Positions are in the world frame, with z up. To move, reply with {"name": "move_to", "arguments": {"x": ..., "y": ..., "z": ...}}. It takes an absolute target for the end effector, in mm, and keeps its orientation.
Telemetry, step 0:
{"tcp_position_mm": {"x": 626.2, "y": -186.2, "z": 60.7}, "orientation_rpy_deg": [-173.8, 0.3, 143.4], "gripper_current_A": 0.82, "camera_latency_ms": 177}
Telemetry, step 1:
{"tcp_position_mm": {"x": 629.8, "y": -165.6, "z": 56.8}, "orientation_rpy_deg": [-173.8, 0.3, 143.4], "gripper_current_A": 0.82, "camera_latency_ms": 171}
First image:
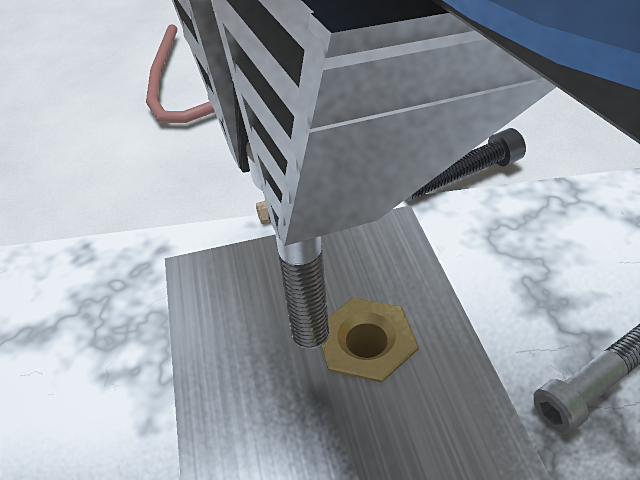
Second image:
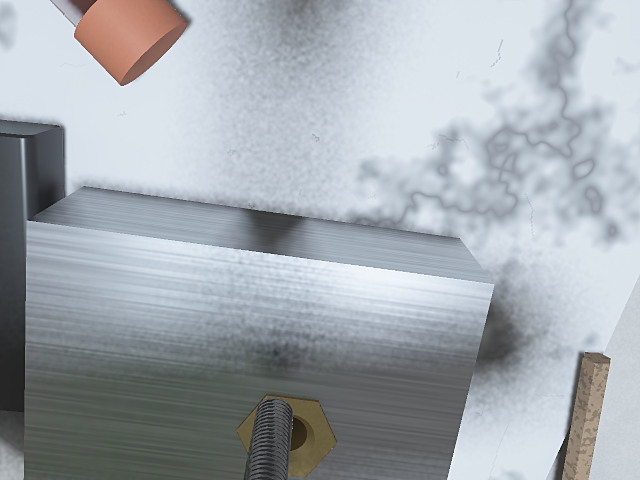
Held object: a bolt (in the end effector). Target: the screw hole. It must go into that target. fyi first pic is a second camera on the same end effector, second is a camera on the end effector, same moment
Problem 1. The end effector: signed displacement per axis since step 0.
{"x": 3.6, "y": 20.6, "z": -3.9}
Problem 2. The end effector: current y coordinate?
-165.6 mm
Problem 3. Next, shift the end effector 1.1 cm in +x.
{"name": "move_to", "arguments": {"x": 640.8, "y": -165.6, "z": 56.8}}
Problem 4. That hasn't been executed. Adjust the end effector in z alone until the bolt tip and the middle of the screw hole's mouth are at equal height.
{"name": "move_to", "arguments": {"x": 629.8, "y": -165.6, "z": 46.7}}
